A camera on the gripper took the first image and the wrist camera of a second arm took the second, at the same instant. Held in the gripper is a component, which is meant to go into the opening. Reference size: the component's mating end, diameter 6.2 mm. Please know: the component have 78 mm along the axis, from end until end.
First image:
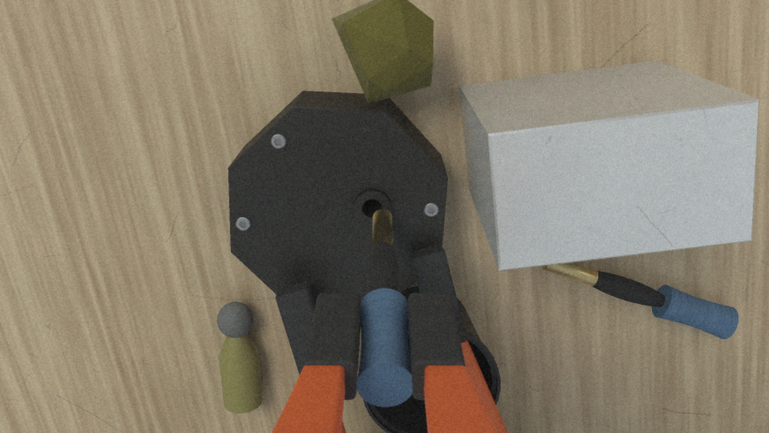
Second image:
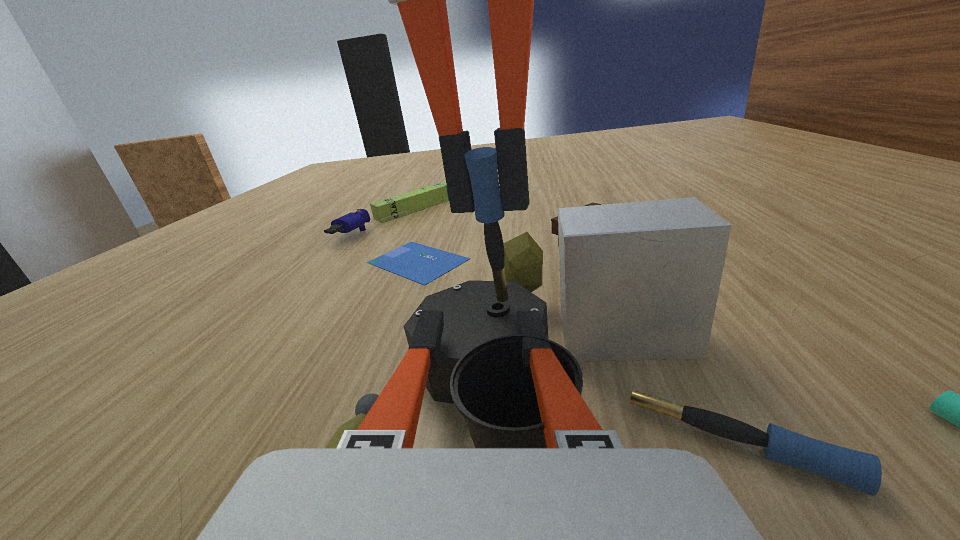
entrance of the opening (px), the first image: [372, 209]
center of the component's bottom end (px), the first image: [382, 217]
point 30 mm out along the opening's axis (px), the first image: [370, 243]
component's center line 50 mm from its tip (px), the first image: [384, 311]
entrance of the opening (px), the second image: [497, 306]
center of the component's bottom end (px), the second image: [502, 298]
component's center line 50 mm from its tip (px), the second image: [489, 213]
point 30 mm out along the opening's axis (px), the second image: [491, 255]
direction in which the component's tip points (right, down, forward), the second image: [0.15, 0.80, 0.59]
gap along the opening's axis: 0.56 cm
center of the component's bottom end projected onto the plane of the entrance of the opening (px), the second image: [503, 307]
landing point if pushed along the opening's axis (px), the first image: [382, 211]
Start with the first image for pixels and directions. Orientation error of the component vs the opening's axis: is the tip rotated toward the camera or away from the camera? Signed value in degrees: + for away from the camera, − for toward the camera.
-9
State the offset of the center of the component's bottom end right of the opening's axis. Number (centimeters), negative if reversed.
0.34
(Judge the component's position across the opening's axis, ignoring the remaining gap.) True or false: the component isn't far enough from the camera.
False
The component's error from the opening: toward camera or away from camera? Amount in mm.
Away from camera, 0.7 mm.
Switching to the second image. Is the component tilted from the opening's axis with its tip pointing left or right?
right
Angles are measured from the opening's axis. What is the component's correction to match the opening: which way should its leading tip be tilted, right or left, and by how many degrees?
Left, 2 degrees
